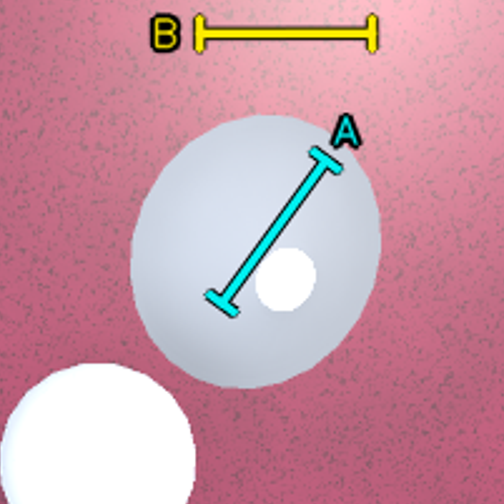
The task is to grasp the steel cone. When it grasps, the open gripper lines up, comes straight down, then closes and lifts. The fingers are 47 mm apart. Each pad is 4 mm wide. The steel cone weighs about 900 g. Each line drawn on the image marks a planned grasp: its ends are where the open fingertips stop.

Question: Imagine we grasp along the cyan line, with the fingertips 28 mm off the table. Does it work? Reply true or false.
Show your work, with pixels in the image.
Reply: Open fingertips: (221, 303) and (325, 160)
Way in: a finger hits the steel cone at (230, 312).
Answer: false
